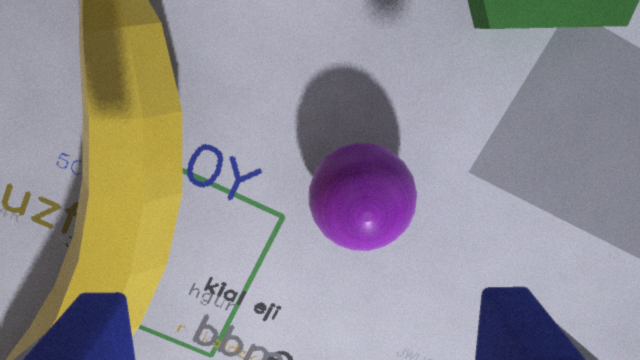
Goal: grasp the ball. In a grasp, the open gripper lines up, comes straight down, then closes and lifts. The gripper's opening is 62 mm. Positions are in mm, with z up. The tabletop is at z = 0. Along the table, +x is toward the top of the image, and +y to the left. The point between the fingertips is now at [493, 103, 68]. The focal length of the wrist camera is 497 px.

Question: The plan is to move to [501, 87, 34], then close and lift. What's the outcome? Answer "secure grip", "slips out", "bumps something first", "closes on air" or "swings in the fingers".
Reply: closes on air

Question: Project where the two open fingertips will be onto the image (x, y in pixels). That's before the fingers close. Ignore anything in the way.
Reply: [245, 223] and [501, 219]

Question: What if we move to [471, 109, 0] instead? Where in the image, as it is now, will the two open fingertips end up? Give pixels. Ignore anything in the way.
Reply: [196, 270] and [388, 267]
